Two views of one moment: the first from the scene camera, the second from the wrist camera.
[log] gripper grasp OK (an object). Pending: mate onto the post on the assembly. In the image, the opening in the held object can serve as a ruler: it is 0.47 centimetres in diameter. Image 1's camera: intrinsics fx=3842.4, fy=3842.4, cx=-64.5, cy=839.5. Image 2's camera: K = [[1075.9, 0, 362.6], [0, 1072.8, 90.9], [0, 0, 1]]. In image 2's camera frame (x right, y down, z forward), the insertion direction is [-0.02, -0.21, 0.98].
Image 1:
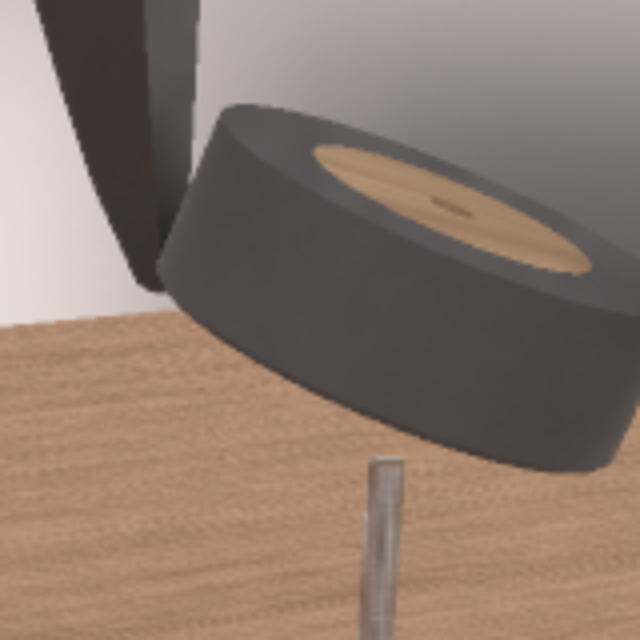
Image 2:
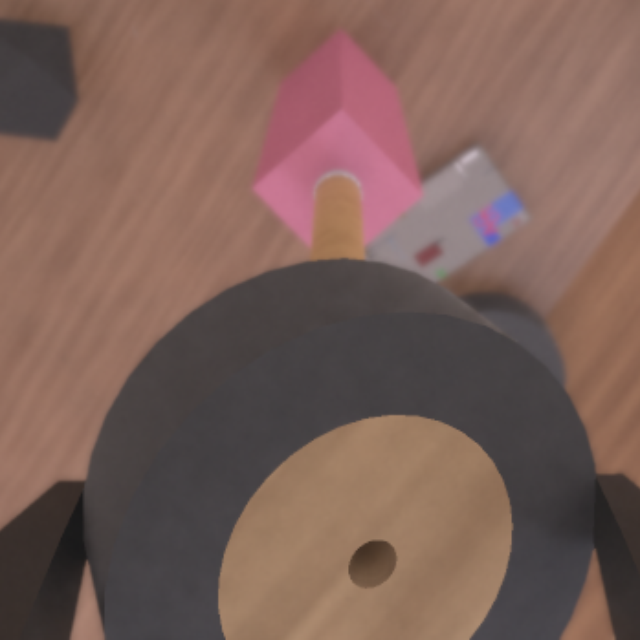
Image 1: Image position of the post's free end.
[387, 457]
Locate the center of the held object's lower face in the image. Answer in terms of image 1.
[383, 365]
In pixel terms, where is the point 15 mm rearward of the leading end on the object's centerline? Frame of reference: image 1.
[446, 221]
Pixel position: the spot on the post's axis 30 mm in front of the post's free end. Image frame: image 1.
[409, 139]
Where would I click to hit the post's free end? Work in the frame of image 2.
[336, 472]
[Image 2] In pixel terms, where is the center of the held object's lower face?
[315, 475]
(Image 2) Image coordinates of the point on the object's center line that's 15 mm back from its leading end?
[367, 555]
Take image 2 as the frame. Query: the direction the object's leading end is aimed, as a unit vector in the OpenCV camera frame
[-0.36, -0.16, 0.92]
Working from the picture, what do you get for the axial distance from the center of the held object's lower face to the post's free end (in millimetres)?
7.9 mm
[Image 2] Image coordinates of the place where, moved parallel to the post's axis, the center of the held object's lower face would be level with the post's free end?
[316, 435]
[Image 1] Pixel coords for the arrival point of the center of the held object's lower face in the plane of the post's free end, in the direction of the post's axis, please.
[377, 447]
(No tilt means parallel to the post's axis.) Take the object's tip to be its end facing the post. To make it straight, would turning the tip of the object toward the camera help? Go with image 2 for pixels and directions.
Yes
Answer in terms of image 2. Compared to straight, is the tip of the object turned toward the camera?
No
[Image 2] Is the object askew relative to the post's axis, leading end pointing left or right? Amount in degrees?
left, 20 degrees
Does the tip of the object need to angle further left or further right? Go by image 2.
Further right
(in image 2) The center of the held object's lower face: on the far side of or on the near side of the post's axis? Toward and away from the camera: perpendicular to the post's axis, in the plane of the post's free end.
near side
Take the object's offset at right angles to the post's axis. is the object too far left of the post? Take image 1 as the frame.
yes
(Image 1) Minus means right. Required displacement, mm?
-1.0 mm
